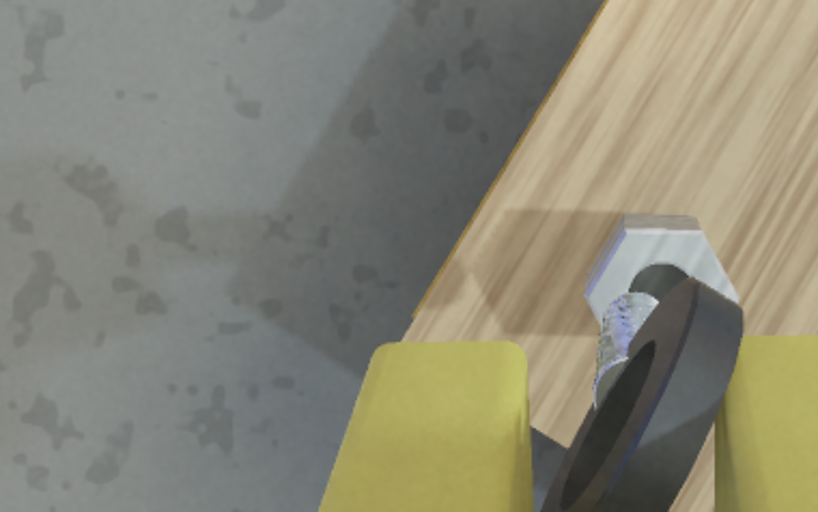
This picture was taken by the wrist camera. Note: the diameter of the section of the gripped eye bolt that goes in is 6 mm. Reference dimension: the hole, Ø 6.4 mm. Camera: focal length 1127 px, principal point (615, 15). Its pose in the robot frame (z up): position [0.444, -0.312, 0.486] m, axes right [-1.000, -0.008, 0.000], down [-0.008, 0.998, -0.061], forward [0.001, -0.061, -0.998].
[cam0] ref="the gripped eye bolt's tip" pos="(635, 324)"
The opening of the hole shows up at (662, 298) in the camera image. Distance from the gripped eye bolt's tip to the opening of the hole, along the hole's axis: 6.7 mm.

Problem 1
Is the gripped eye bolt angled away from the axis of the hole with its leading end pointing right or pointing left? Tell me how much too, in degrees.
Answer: 2 deg right
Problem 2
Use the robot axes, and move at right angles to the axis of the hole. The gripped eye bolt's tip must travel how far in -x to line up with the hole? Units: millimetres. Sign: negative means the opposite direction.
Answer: 2.6
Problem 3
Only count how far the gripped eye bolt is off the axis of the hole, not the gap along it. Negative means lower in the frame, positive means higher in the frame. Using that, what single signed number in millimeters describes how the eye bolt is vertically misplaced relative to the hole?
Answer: -1.0 mm
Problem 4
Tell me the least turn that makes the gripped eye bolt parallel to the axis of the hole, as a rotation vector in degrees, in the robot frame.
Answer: [5, -2, 0]
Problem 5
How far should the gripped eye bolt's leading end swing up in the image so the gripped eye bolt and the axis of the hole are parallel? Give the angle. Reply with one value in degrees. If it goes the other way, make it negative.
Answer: -5
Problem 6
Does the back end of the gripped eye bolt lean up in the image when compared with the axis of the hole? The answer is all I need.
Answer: no
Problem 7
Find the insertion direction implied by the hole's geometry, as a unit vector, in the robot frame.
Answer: [0.00, 0.00, -1.00]
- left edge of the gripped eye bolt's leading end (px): (602, 324)
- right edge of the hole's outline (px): (696, 298)
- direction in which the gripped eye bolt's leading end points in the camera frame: [0.03, -0.02, 1.00]
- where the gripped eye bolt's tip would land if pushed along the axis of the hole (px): (634, 309)
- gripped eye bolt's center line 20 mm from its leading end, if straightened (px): (640, 385)
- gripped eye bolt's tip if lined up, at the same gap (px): (665, 312)
